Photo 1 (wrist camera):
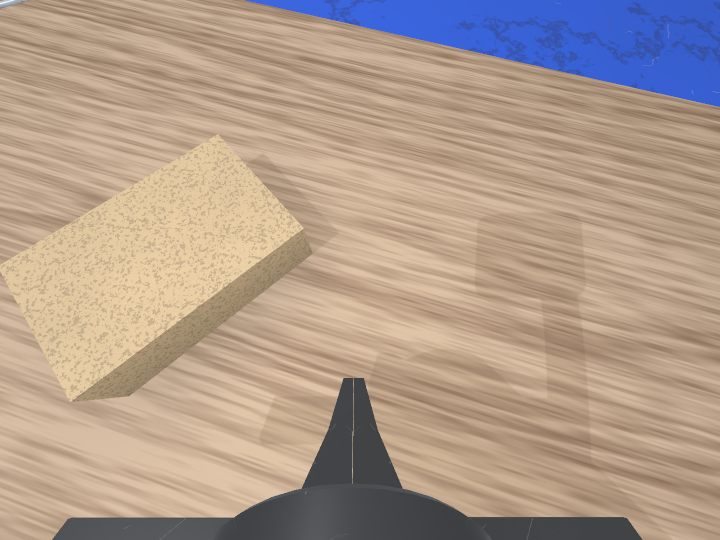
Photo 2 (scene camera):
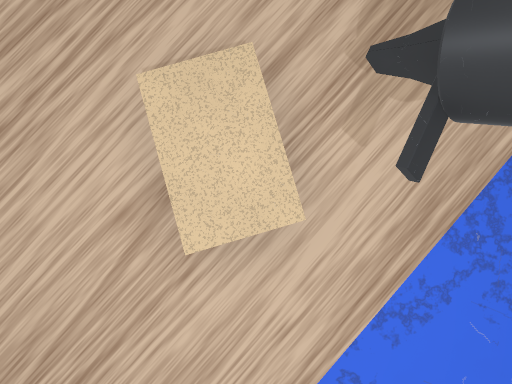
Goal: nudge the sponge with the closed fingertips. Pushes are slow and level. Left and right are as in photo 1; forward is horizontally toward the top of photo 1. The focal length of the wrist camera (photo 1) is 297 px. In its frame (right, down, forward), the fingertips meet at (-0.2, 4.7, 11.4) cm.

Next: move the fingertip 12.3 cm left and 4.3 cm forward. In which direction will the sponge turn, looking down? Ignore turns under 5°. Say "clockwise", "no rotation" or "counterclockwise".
clockwise

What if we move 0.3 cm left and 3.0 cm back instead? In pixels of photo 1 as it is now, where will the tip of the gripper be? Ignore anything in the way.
(343, 483)

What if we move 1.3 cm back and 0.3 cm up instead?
(353, 430)

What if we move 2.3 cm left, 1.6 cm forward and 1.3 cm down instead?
(300, 351)

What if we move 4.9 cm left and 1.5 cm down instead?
(239, 389)
